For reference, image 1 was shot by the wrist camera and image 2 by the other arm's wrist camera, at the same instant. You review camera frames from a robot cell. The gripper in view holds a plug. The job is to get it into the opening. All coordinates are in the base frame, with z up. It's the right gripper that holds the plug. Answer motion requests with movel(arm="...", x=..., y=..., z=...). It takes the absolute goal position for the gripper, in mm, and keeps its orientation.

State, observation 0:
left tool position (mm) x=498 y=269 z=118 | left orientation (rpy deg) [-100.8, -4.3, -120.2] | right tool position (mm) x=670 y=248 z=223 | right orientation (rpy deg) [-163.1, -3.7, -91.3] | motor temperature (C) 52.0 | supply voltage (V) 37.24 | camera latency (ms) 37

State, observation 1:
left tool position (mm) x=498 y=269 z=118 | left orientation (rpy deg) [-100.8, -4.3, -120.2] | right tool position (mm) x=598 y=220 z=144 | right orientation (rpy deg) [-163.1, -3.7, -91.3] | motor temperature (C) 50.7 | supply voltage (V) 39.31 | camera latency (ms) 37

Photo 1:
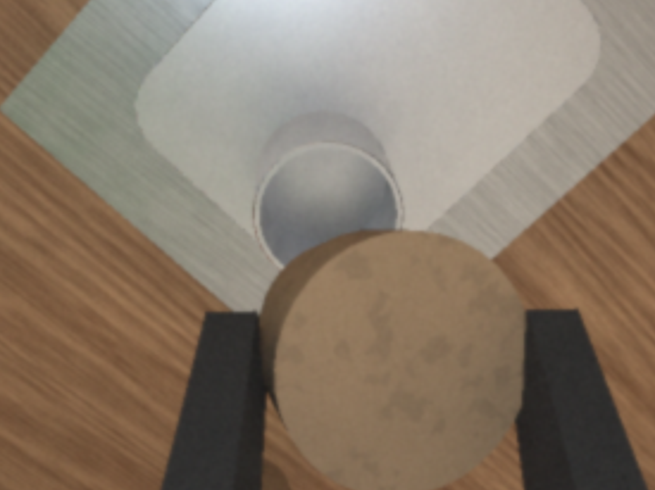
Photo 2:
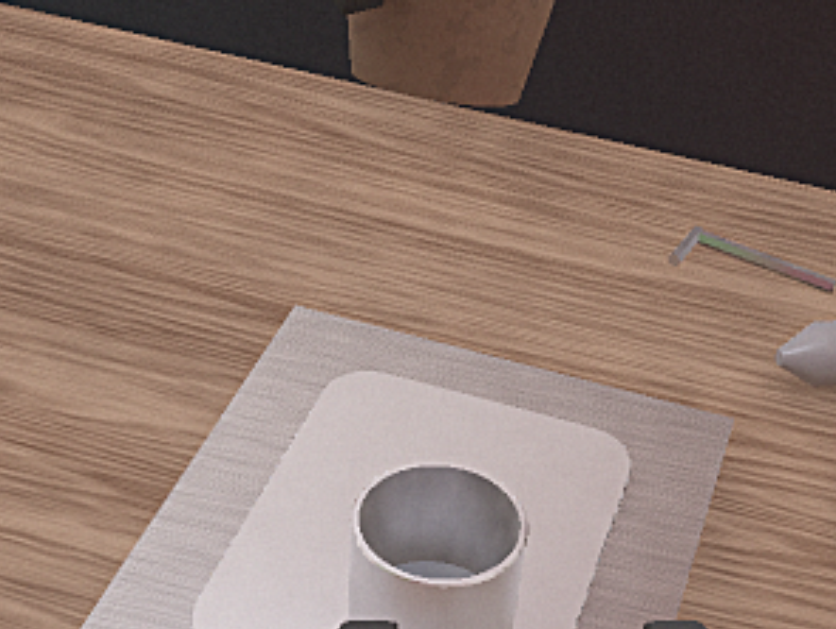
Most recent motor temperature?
50.7 C
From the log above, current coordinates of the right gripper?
x=598 y=220 z=144
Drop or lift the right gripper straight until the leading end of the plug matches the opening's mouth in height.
movel(arm="right", x=598, y=220, z=62)
